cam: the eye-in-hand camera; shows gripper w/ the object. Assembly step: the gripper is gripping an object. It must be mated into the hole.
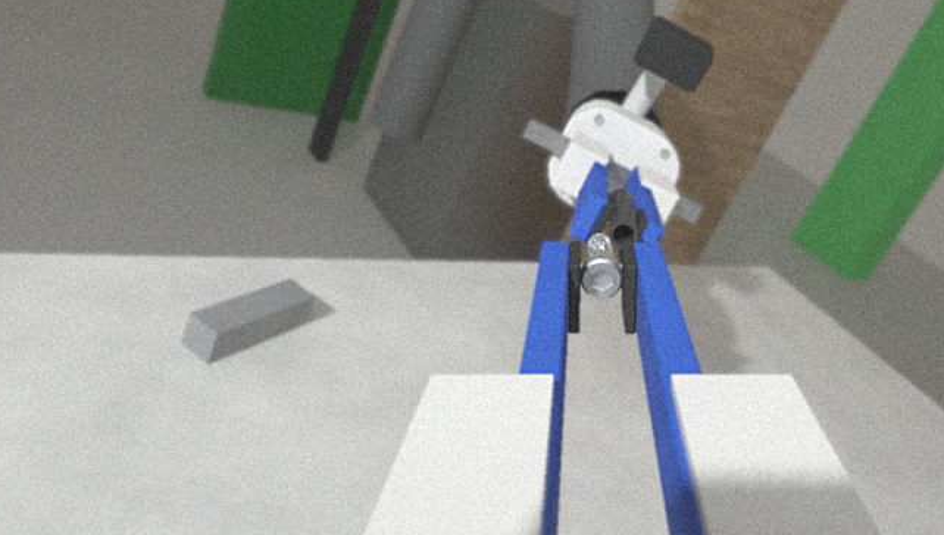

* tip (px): [599, 244]

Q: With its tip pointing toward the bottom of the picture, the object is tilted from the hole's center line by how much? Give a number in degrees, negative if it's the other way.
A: -2.3
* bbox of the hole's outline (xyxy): [612, 224, 634, 245]
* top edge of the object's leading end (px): [599, 233]
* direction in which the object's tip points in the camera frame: [-0.03, -0.27, 0.96]

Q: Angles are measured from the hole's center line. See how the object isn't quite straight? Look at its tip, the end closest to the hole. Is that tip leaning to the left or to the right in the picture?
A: Left

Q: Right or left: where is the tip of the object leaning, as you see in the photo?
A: left

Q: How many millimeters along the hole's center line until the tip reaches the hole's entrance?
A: Unclear when looking along the axis: roughly 14 to 36 mm. A look from the side would help.
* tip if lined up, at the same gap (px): [625, 264]

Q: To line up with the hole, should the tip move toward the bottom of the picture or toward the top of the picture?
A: down

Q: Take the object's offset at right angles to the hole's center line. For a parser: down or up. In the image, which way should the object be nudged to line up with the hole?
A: down
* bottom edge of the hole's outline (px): [623, 245]
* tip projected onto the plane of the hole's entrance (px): [600, 217]
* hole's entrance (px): [623, 234]
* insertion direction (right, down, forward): [0.00, -0.23, 0.97]
